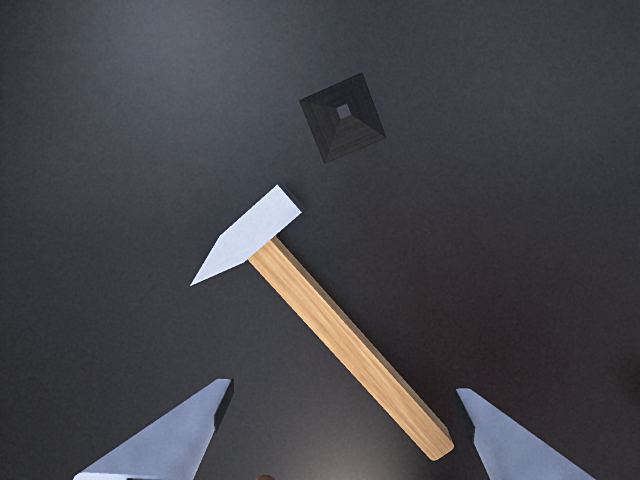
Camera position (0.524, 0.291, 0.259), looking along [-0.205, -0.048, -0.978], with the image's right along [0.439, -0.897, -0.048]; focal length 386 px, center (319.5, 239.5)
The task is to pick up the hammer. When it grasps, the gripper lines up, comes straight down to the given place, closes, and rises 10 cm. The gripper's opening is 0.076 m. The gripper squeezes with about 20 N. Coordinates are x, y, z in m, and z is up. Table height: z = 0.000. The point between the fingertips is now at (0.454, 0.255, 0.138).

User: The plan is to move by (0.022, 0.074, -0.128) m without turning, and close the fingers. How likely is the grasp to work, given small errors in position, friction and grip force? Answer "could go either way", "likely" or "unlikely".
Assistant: could go either way
